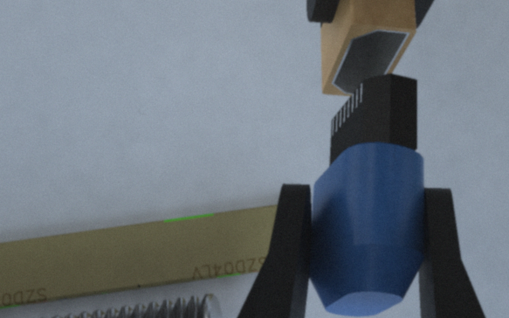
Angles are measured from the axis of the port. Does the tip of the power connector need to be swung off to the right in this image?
No.
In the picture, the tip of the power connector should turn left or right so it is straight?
left
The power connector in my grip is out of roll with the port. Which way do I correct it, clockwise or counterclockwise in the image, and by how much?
Counterclockwise, by 8°.
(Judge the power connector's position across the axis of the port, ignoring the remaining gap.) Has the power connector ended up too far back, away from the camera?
No
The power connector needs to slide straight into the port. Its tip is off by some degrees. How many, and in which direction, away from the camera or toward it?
3 degrees, away from the camera.
